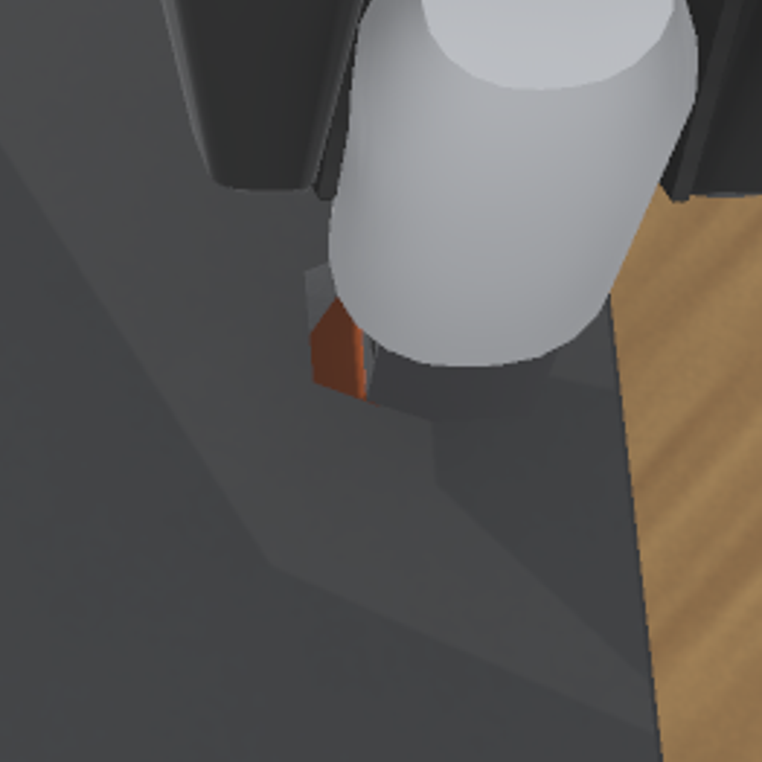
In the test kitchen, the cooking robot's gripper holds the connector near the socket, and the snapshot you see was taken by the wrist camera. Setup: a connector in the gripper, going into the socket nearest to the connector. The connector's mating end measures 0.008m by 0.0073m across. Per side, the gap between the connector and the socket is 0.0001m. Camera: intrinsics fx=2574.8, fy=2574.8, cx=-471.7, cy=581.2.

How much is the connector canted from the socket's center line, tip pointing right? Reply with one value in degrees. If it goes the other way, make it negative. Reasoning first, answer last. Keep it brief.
Tip at [442, 342]
30 mm back along its center line: [523, 63]
If it were straight, that would be at [692, 52]
The difference has a component of 163.1 px left
At about 27.82 px/mm, that's 163.1 / 27.82 = 5.9 mm
Its upper end leans asin(5.9 / 30) = 11° that way, so its tip points right
Answer: 11

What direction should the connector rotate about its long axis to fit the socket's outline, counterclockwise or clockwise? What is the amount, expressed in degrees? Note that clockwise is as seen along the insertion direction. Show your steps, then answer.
Across its tip, its midline runs from [362, 346] to [524, 337]
Matched to the socket, that would run from [362, 348] to [523, 336]
So it's rolled about 1° clockwise
Answer: Counterclockwise, 1°

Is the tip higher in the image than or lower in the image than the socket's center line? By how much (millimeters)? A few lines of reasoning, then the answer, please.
Tip at [442, 342], socket at [386, 325]
Gap along the axis ≈ 2.8 mm
Pushed straight in, it lands at [425, 362]
Its miss has a component of 37.2 px down in the image
Scale that way ≈ 19.39 px/mm
Offset = 37.2 / 19.39 = 1.9 mm
Answer: Lower, 1.9 mm

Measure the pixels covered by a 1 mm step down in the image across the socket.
19.3

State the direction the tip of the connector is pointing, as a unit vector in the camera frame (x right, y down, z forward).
[0.23, 0.25, 0.94]

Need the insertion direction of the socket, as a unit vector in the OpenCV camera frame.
[0.04, 0.26, 0.96]
